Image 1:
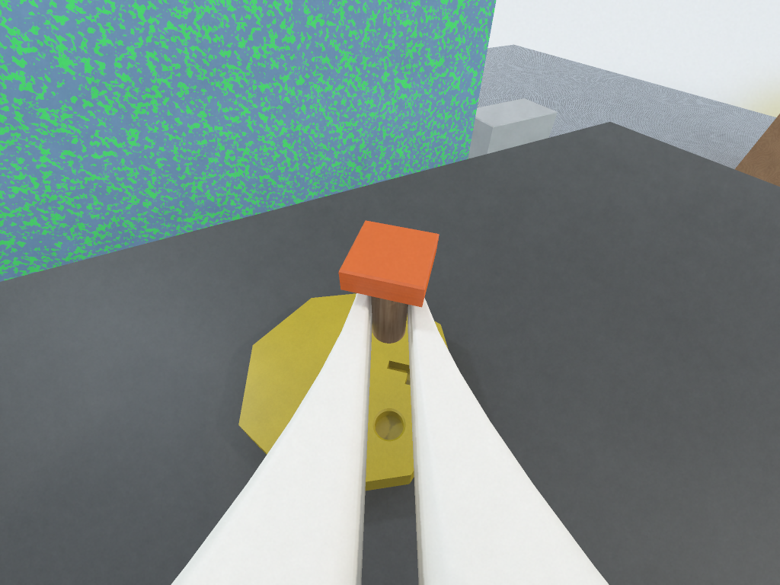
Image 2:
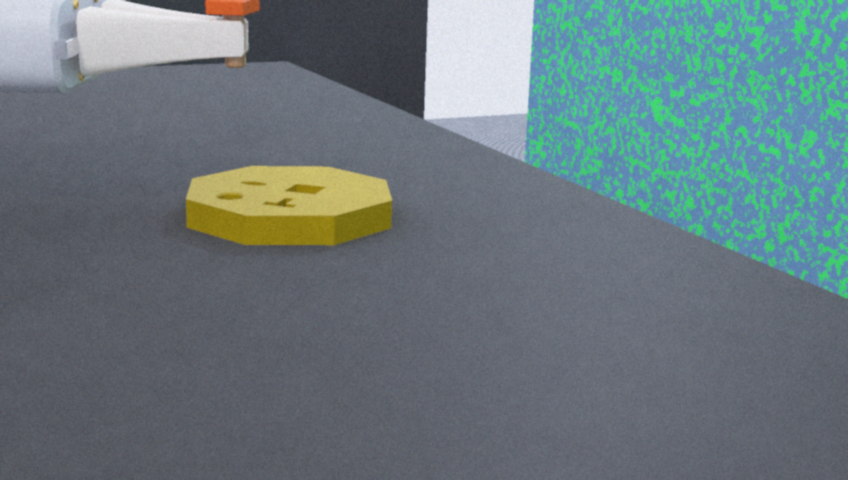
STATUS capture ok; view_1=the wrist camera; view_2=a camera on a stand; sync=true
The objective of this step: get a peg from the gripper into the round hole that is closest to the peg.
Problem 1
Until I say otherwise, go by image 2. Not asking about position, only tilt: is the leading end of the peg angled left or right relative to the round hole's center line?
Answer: Right
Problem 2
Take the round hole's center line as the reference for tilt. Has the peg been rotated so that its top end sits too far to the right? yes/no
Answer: no
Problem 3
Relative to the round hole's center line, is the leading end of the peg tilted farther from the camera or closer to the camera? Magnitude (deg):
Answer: 1.1° farther
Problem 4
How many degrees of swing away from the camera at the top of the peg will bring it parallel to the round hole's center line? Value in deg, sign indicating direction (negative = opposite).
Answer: 1.1
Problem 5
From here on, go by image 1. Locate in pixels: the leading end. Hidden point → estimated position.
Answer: (388, 331)
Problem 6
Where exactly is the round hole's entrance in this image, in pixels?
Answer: (389, 424)
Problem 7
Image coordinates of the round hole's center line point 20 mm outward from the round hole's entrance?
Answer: (389, 405)
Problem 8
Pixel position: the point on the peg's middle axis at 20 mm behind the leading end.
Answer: (390, 289)
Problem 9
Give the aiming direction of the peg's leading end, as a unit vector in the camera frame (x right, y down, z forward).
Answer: [-0.03, 0.66, 0.75]
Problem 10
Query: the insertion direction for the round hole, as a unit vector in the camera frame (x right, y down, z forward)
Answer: [0.00, 0.68, 0.73]
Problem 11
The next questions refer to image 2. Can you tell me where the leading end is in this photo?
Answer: (235, 66)
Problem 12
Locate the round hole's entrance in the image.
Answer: (229, 196)
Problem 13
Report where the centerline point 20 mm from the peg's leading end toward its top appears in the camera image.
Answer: (233, 26)
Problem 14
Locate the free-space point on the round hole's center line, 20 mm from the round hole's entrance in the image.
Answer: (229, 158)
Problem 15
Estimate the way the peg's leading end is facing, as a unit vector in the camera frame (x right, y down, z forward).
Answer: [0.00, 0.95, 0.31]
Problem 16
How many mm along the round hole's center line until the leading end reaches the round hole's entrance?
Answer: 67.7 mm
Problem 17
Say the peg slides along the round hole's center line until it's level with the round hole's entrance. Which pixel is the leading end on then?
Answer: (236, 196)
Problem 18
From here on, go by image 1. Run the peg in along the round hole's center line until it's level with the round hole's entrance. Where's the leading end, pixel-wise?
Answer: (389, 416)
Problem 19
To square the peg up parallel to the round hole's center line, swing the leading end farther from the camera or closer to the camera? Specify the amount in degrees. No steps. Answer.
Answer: 1.8° closer
